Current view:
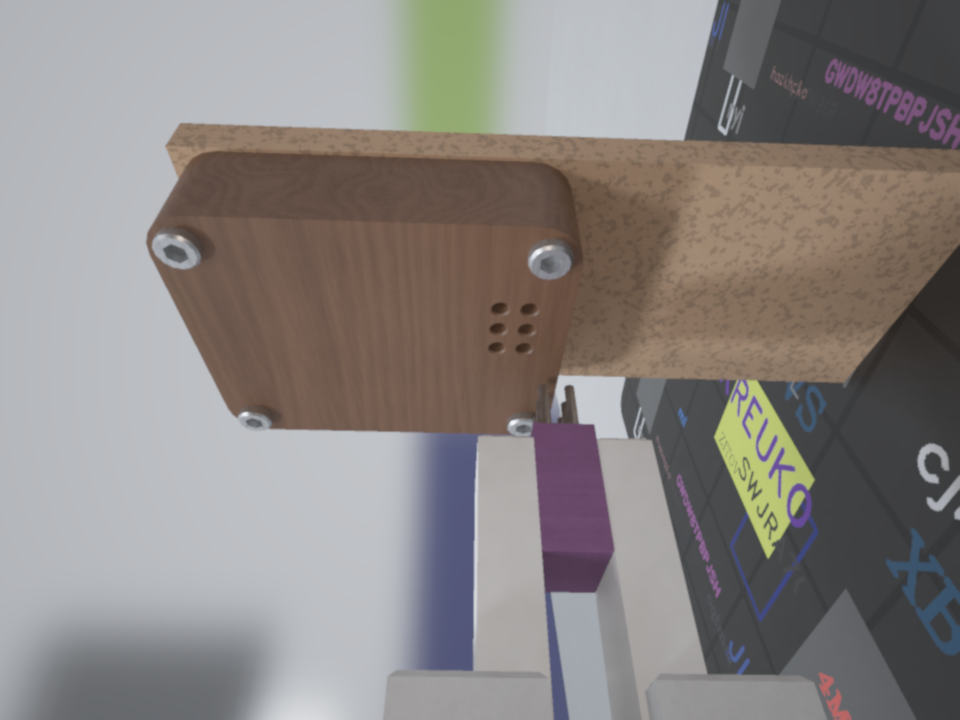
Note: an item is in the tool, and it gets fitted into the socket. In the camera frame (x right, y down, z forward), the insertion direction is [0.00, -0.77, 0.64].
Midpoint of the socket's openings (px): (512, 329)
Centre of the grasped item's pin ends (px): (552, 403)
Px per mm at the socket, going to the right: 5.6
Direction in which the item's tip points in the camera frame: [0.00, -0.73, 0.68]
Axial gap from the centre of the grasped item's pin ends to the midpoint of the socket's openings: 1.9 mm
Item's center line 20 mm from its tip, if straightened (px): (561, 494)
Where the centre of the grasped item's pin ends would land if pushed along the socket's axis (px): (552, 396)
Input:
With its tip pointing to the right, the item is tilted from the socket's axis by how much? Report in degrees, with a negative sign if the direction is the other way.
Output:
0
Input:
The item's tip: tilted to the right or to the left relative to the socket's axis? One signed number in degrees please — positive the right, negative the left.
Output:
0
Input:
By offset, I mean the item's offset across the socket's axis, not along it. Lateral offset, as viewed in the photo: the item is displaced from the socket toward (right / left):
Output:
Right
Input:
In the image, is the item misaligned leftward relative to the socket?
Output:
No
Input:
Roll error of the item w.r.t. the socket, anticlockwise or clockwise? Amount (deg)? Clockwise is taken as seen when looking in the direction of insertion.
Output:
0°
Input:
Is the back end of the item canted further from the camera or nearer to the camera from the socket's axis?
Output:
Nearer
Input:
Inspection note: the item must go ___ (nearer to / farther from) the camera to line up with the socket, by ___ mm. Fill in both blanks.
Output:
Nearer to, 20.8 mm
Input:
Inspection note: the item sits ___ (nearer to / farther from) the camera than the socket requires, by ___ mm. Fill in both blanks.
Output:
Farther from, 20.8 mm
